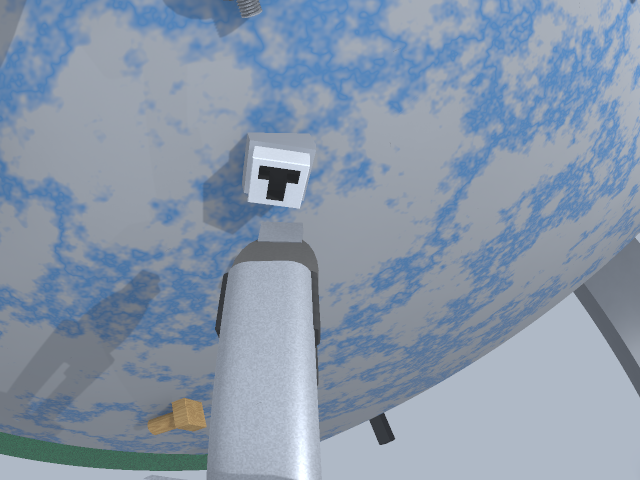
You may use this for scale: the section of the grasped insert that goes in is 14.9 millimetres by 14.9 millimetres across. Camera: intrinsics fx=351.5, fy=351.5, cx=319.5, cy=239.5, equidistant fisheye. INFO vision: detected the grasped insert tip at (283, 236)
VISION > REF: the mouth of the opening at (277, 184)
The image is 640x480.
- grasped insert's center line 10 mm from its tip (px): (280, 256)
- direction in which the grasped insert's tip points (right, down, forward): [0.02, -0.71, 0.71]
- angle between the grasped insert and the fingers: 3.8°
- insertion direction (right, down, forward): [-0.05, -0.71, 0.70]
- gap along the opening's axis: 27 mm
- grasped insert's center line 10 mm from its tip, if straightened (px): (282, 256)
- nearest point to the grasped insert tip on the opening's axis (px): (274, 228)

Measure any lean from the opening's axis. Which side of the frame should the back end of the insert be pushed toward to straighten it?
Right

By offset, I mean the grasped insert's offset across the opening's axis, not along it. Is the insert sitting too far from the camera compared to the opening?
Yes

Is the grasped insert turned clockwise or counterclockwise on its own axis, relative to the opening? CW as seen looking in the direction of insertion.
counterclockwise

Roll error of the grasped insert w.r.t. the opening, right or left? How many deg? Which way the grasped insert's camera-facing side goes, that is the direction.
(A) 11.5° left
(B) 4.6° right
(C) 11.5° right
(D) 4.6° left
A
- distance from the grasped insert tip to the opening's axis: 5 mm
